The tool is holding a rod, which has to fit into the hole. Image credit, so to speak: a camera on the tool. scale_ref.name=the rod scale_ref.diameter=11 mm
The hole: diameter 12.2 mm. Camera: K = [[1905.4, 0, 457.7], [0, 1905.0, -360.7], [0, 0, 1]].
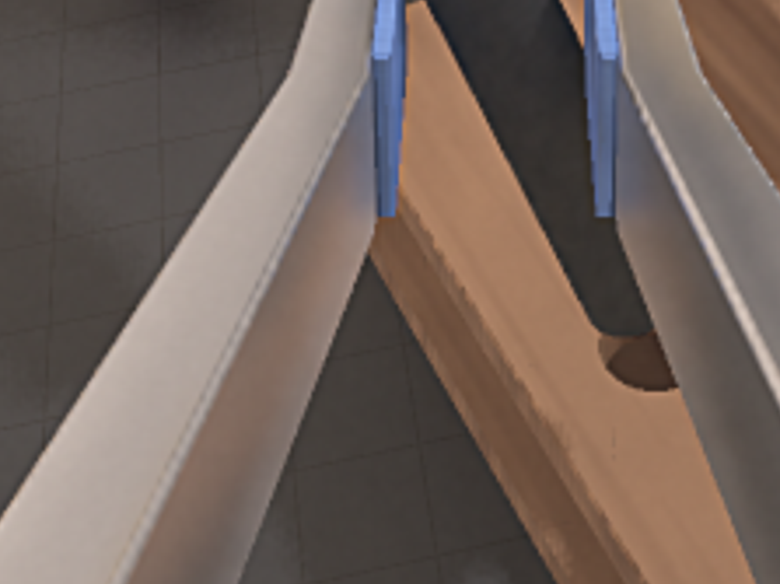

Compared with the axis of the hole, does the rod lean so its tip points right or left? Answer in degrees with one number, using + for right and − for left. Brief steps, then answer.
Tip at [638, 292]
30 mm back along its center line: [521, 57]
If it were straight, that would be at [611, 57]
The difference has a component of 89.9 px left
At about 11.03 px/mm, that's 89.9 / 11.03 = 8.2 mm
Its top leans asin(8.2 / 30) = 16° that way, so its tip points right
Answer: +16
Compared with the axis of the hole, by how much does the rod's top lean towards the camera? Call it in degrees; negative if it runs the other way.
-5
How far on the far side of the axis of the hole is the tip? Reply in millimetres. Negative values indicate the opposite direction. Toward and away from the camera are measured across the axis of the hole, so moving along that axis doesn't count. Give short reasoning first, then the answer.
Tip at [638, 292], hole at [656, 343]
Gap along the axis ≈ 16.6 mm
Pushed straight in, it lands at [651, 407]
Its miss has a component of 63.5 px closer to the camera
Scale that way ≈ 8.0 px/mm
Offset = 63.5 / 8.0 = 7.9 mm
Answer: -7.9
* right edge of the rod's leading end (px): [691, 275]
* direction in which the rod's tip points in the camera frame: [0.39, 0.84, 0.37]
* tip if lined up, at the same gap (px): [643, 229]
